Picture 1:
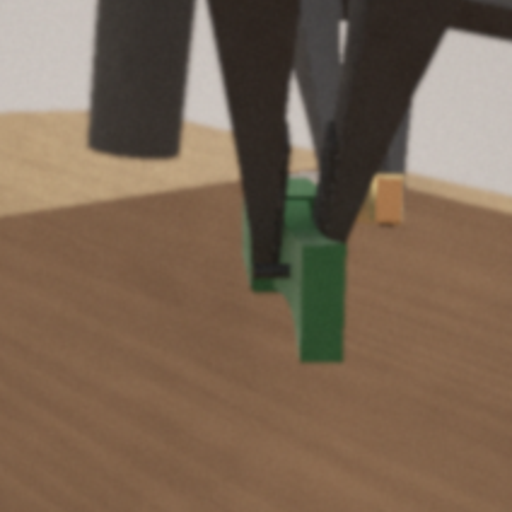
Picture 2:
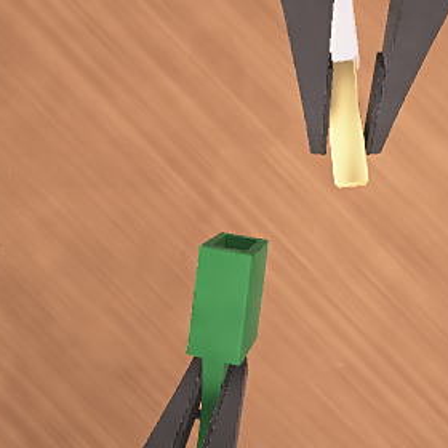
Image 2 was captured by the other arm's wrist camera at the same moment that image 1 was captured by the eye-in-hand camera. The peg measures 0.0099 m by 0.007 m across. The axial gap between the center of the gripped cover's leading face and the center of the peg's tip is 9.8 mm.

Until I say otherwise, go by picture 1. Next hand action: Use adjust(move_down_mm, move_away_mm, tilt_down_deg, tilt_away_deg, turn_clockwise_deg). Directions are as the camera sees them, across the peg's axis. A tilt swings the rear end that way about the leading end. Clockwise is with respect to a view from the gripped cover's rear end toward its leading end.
adjust(-5.2, 26.9, -8, 13, 3)
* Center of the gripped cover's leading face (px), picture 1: (276, 219)
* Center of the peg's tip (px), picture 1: (389, 199)
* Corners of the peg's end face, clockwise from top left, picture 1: (376, 177), (403, 178), (401, 221), (374, 221)
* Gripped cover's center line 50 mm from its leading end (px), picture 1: (315, 291)
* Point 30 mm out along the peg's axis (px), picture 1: (476, 202)
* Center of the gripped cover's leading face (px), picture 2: (236, 242)
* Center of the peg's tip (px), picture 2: (352, 186)
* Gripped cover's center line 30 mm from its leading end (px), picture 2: (219, 374)
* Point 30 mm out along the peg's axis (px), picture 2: (369, 333)
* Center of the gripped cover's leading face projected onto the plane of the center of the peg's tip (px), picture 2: (232, 198)
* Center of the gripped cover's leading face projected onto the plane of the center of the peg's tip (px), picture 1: (259, 217)

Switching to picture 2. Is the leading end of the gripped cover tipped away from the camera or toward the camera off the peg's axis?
Toward

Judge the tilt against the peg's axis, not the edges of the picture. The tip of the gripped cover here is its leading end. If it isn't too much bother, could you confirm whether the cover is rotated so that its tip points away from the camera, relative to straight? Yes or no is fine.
No
